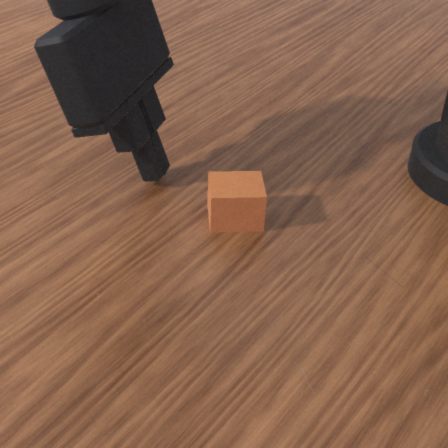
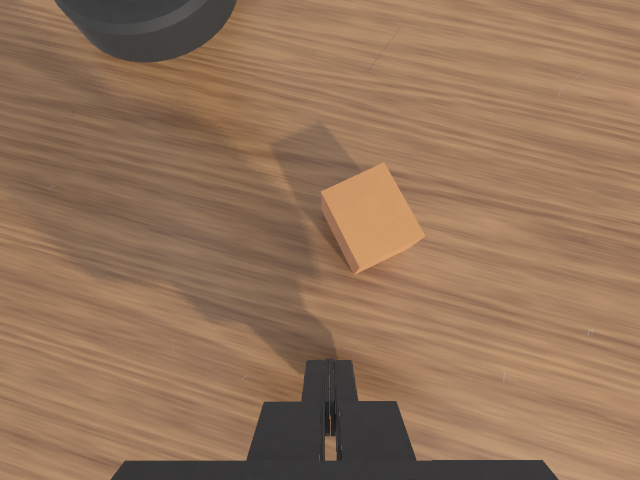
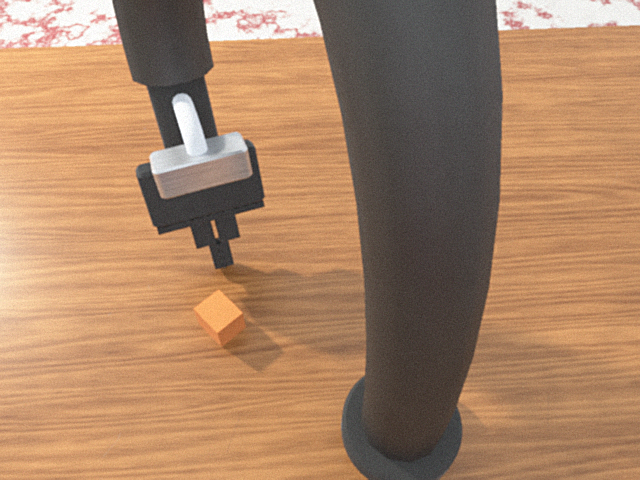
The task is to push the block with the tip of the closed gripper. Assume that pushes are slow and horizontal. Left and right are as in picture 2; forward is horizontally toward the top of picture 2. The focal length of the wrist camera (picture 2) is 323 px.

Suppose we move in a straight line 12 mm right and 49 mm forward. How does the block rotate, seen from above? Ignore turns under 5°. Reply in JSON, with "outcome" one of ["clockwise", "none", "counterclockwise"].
{"outcome": "none"}
